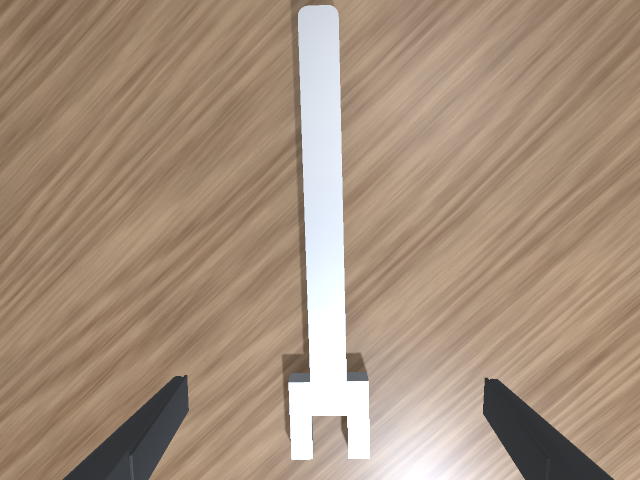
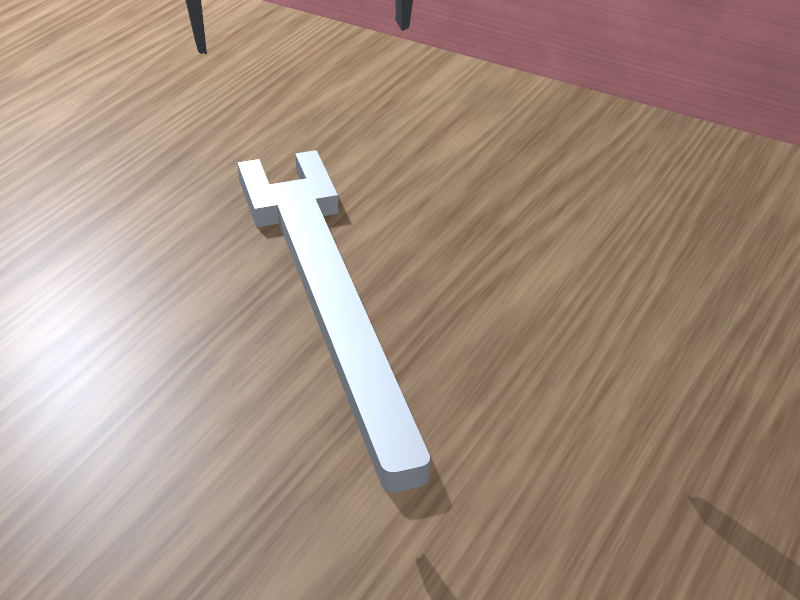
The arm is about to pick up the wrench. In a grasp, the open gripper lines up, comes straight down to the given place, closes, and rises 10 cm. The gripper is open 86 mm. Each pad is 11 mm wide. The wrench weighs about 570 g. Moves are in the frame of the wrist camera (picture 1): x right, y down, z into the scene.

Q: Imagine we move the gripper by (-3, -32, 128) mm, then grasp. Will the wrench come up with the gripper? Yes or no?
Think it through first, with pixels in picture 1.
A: Open fingertips: (247, 262) and (398, 263)
Their height above the table: 4 mm
Way in: clear.
The fingers overlap it by 8 mm from their tips.
Width at the pads: 20 mm
Once gripped, the pads press on it head-on.
Weight: about 570 g
Center of mass: (325, 267), 2 mm horizontally from the middle of where it's gripped
The pads can hold that.
Answer: Yes
